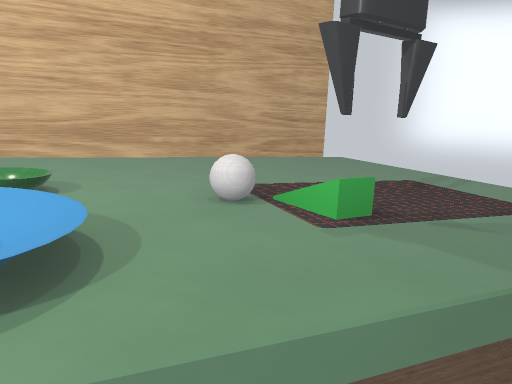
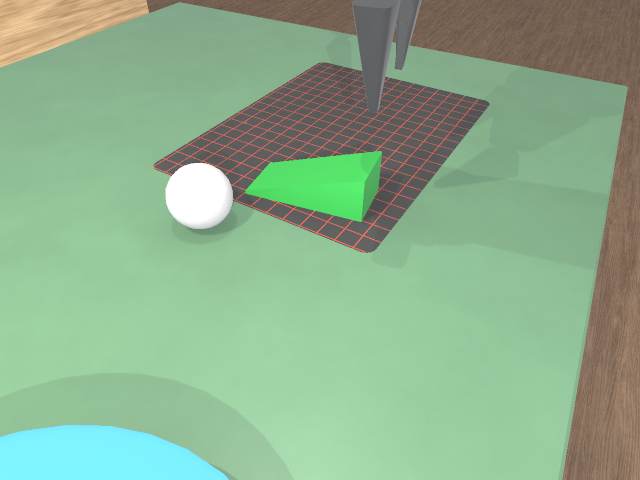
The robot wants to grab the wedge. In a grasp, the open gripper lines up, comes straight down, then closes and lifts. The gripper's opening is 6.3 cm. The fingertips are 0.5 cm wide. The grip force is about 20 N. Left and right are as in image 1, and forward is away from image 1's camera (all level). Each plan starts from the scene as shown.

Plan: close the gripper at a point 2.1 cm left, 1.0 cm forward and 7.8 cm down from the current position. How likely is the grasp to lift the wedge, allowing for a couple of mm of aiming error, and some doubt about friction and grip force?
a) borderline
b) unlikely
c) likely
c

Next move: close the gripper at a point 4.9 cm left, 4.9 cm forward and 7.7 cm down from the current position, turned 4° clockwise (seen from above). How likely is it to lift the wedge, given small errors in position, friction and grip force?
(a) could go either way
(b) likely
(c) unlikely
b

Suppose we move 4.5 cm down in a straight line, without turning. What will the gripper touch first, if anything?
Nothing

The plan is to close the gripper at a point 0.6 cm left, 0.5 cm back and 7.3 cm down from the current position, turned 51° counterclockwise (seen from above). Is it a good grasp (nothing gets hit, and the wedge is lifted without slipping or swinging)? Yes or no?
No

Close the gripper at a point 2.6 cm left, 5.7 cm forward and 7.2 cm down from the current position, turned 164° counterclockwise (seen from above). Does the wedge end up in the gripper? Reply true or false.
false

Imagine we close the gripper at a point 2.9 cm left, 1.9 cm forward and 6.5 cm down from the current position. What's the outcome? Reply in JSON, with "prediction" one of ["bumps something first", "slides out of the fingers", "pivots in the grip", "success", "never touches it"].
{"prediction": "success"}
